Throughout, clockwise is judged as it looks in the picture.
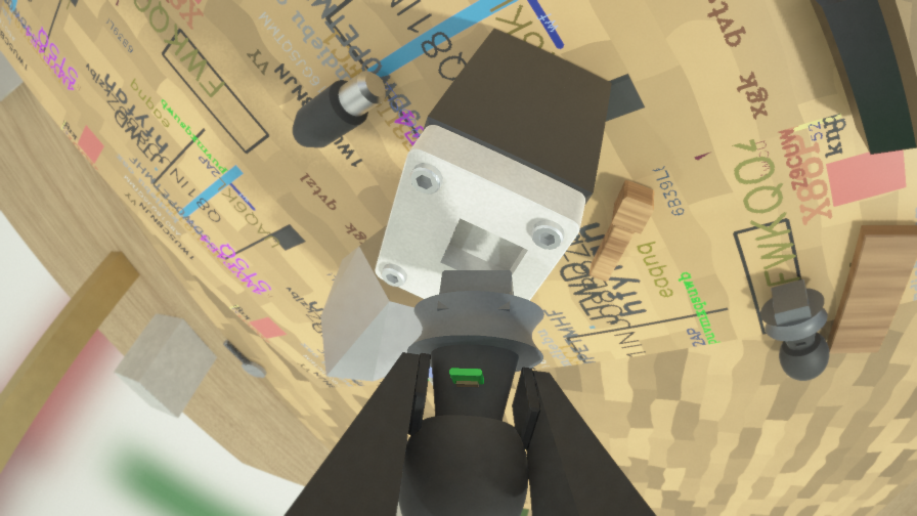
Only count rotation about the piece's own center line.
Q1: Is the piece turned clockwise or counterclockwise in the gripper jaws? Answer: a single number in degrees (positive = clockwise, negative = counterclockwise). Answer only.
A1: -16
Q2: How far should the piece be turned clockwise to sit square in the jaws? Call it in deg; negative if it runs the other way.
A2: +16
